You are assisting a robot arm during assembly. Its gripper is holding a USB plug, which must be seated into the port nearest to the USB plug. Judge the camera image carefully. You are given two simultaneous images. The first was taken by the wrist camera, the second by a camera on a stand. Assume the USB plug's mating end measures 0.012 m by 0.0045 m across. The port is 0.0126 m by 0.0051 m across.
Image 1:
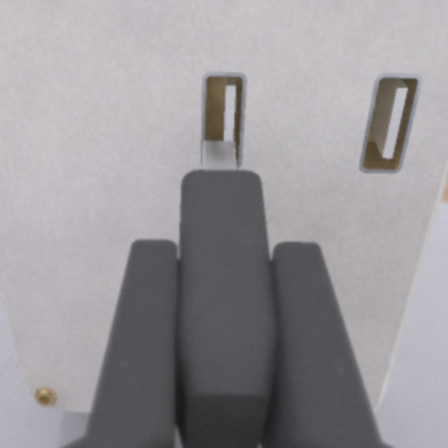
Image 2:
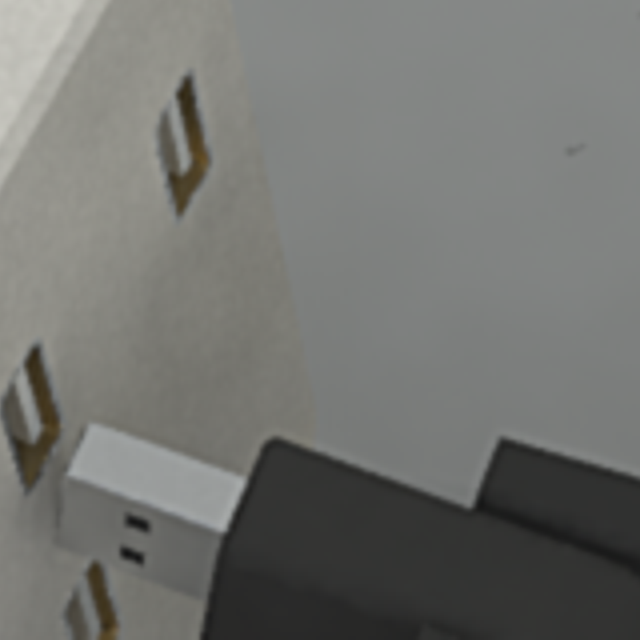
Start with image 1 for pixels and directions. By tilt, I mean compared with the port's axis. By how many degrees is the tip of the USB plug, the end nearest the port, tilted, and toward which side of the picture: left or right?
6° to the left
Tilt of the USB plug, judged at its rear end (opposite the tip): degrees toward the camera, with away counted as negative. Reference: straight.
-11°
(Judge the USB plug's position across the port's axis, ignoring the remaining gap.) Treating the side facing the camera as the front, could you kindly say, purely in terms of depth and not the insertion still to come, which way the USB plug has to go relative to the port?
Toward the front
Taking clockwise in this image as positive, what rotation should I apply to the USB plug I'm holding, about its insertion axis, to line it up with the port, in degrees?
-2°
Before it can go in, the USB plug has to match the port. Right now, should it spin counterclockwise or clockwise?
counterclockwise
